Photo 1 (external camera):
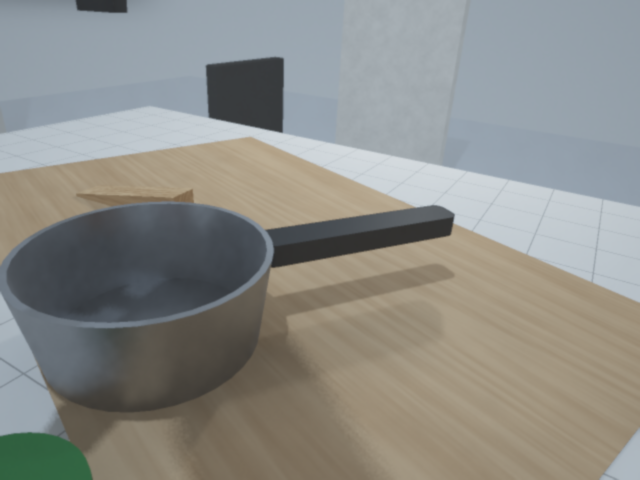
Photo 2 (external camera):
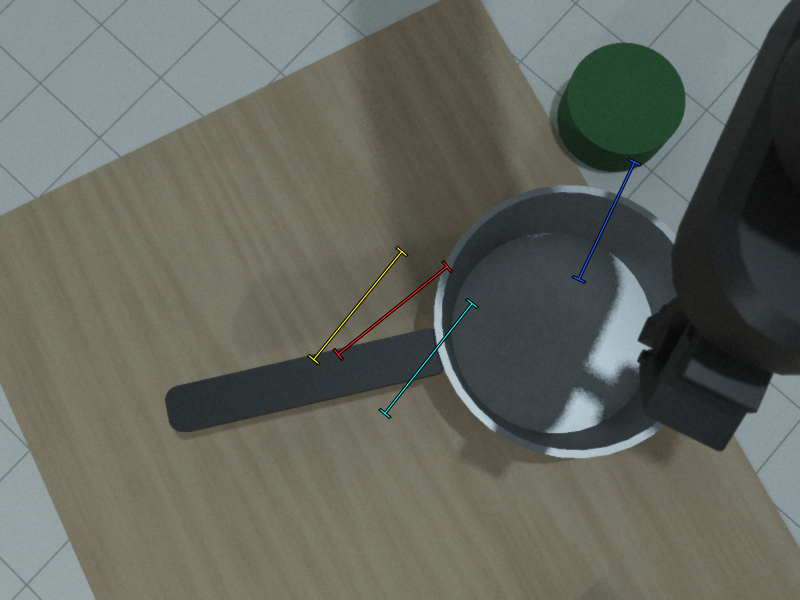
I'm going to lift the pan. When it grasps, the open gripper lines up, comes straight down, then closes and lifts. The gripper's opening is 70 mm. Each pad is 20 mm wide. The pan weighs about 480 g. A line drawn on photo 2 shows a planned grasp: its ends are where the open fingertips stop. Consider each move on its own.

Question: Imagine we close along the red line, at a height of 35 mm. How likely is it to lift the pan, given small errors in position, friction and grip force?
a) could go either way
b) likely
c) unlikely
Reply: c

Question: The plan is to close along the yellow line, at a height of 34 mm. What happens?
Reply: A finger hits the pan on the way in.
